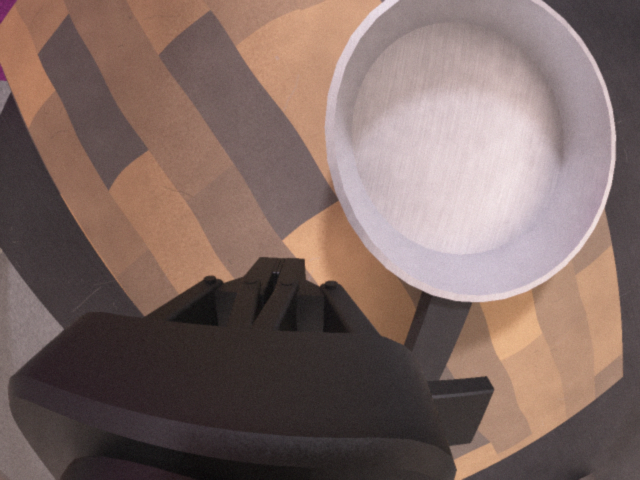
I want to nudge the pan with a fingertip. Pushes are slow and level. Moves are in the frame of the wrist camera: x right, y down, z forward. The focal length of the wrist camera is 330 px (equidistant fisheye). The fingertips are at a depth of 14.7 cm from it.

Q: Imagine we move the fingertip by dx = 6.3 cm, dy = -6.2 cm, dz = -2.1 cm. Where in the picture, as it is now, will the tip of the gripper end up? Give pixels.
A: (431, 132)

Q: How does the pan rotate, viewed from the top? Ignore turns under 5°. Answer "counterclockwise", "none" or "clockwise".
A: clockwise

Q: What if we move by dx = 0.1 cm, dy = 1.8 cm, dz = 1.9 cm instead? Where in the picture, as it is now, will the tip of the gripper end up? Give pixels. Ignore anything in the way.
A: (288, 310)

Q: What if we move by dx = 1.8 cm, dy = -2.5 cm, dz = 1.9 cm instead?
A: (321, 224)
